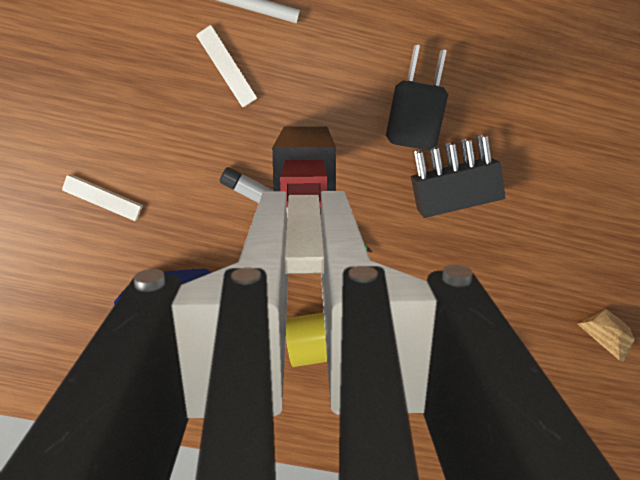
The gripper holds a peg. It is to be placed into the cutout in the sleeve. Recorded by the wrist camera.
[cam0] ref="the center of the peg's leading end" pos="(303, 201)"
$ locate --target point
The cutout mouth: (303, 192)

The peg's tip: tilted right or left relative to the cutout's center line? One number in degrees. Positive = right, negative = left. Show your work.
Tip at (303, 201)
30 mm back along its center line: (304, 248)
If it were straight, that would be at (302, 229)
The difference has a component of 1.5 px right
At about 4.35 px/mm, that's 1.5 / 4.35 = 0.3 mm
Its rear end leans asin(0.3 / 30) = 1° that way, so its tip points left
So: -1
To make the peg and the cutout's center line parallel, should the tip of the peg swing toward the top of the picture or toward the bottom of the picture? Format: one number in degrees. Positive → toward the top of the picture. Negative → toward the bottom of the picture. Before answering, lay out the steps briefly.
Tip at (303, 201)
30 mm back along its center line: (304, 248)
If it were straight, that would be at (302, 229)
The difference has a component of 19.0 px toward the bottom of the picture
At about 4.17 px/mm, that's 19.0 / 4.17 = 4.6 mm
Its rear end leans asin(4.6 / 30) = 9° that way, so its tip points toward the top of the picture
So: -9
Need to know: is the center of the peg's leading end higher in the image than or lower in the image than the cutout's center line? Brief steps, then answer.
Tip at (303, 201), cutout at (303, 192)
Gap along the axis ≈ 2.0 mm
Pushed straight in, it lands at (303, 199)
Its miss has a component of 7.3 px toward the bottom of the picture
Scale that way ≈ 3.44 px/mm
Offset = 7.3 / 3.44 = 2.1 mm
So: Lower
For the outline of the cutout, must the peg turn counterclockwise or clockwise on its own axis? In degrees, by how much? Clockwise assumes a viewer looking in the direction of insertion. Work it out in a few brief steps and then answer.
Across its tip, its midline runs from (290, 201) to (316, 200)
Matched to the cutout, that would run from (290, 201) to (316, 200)
So it's rolled about 0°
So: 0 degrees
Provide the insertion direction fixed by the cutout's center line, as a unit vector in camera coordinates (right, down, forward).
[-0.02, -0.29, 0.96]
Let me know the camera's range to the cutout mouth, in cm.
15.2 cm
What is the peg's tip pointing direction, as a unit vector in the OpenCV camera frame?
[-0.03, -0.43, 0.90]
